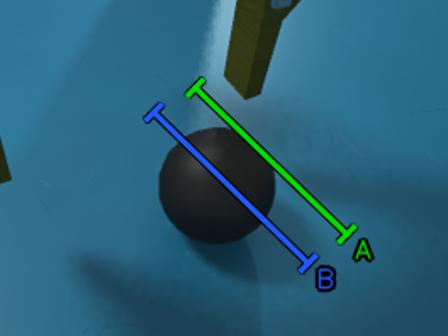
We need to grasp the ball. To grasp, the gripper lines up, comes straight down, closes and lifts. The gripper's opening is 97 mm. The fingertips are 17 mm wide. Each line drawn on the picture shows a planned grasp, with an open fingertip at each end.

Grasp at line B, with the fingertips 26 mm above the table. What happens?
It's held firmly, and lifts cleanly.
